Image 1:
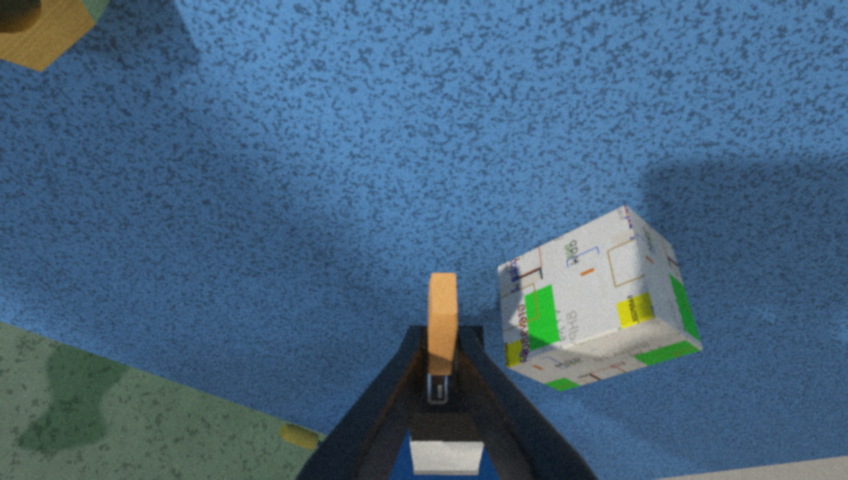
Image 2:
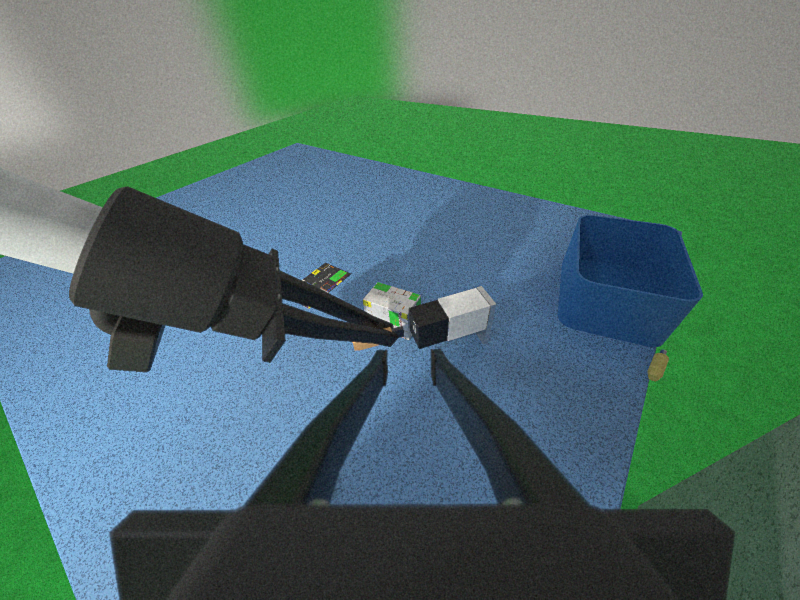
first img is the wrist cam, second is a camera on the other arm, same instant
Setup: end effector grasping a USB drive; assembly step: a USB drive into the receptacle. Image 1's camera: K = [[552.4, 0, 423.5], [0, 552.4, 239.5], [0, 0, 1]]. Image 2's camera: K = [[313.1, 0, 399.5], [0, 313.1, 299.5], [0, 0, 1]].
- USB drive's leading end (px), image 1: (437, 368)
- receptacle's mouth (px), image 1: (437, 384)
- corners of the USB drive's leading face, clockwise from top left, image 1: (431, 352), (444, 352), (444, 385), (431, 385)
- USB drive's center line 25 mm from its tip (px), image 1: (440, 336)
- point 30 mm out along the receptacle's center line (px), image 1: (437, 349)
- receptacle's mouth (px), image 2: (414, 327)
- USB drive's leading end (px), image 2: (403, 331)
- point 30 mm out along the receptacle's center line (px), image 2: (386, 335)
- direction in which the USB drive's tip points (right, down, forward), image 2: [0.96, -0.24, 0.16]
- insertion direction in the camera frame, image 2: [0.95, -0.26, 0.19]
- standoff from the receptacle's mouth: 12.0 mm
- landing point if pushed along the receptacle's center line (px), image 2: (414, 327)
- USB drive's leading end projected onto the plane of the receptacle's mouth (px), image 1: (438, 381)
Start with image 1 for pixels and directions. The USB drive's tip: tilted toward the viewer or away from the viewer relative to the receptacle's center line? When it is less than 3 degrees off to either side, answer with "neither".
neither
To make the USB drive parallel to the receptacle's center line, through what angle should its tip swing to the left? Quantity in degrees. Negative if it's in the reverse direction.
-2
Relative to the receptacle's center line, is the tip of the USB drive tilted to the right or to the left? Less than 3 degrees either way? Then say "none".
none
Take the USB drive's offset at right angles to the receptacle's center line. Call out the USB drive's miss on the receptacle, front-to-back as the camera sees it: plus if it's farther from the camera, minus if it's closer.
+1.0 mm
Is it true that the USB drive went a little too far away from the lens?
Yes
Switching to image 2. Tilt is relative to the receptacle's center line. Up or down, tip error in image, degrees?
Down 2°
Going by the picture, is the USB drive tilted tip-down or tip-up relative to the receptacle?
tip-down
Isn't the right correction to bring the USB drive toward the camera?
Yes
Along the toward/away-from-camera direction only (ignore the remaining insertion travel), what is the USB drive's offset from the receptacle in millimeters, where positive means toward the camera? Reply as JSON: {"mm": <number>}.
{"mm": -0.9}
